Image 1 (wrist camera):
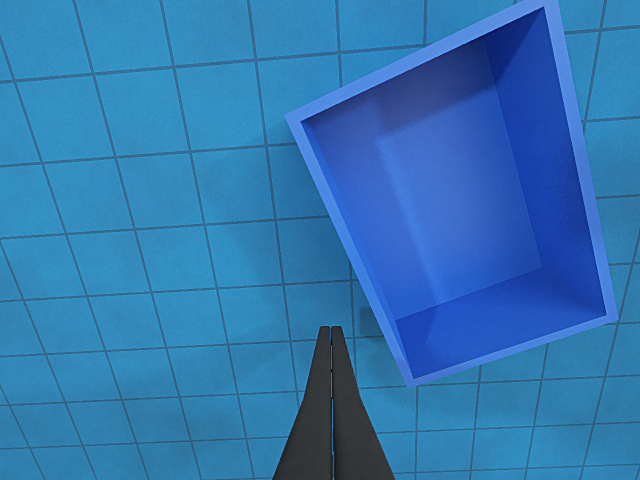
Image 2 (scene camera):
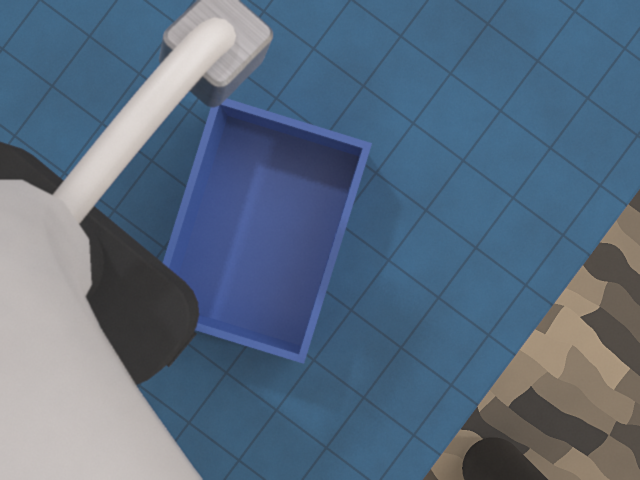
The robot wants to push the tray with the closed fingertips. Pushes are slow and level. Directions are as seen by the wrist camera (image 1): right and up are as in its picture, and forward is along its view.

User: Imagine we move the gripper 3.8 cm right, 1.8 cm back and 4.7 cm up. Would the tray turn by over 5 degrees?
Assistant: No.

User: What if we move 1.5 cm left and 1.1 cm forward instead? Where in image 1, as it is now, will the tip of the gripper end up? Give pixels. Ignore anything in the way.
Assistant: (299, 334)

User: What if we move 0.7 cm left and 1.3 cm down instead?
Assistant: (316, 366)
